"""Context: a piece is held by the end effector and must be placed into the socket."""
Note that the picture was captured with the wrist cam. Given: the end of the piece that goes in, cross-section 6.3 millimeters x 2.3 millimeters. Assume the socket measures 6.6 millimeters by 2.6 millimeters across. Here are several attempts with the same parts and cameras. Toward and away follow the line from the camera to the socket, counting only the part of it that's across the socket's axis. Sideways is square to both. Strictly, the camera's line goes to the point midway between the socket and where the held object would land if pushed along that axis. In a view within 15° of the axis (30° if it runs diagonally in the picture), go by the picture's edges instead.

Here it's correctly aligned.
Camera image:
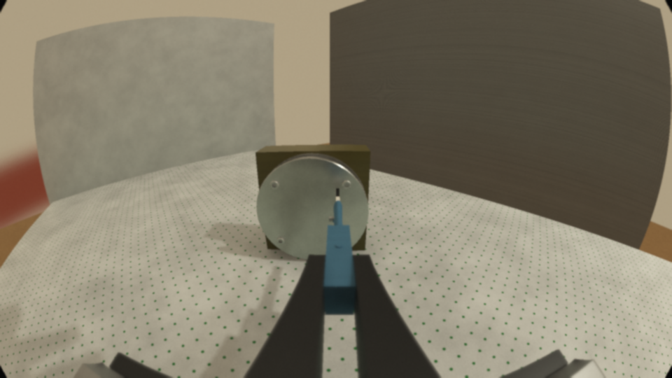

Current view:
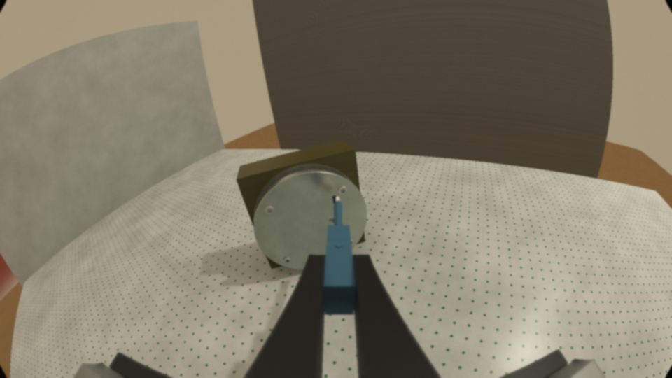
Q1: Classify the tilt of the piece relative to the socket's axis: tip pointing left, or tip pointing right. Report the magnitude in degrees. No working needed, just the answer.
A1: right, 12°
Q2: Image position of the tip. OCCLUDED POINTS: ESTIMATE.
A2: [337, 201]

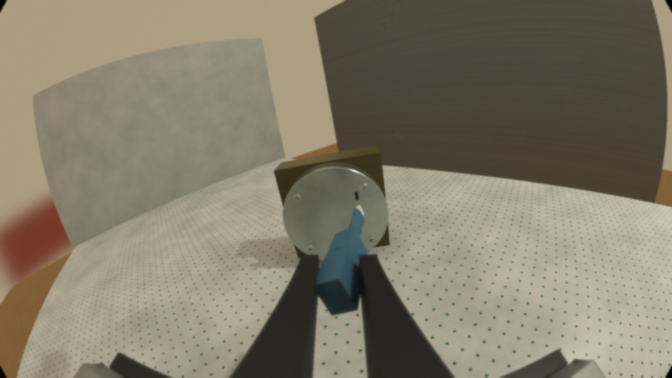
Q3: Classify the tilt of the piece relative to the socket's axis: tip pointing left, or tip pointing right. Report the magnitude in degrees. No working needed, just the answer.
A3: right, 10°
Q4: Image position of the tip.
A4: [360, 209]

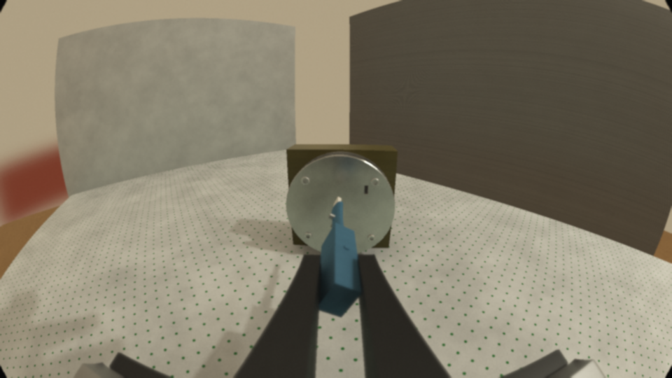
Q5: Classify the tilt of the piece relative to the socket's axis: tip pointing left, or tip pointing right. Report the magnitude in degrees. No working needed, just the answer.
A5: left, 4°
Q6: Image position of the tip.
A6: [337, 201]

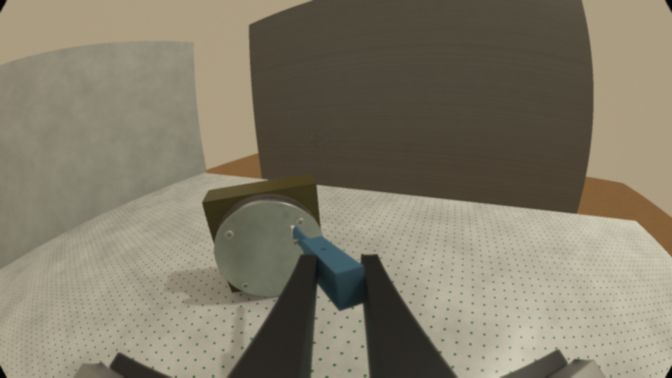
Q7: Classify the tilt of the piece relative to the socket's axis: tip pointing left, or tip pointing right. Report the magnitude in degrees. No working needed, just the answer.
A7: left, 7°
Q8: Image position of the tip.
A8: [292, 230]

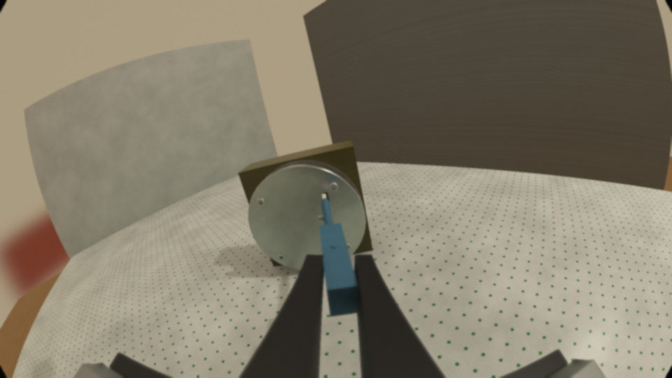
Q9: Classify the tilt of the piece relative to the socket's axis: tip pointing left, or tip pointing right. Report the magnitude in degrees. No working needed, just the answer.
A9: left, 7°
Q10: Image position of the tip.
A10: [324, 198]
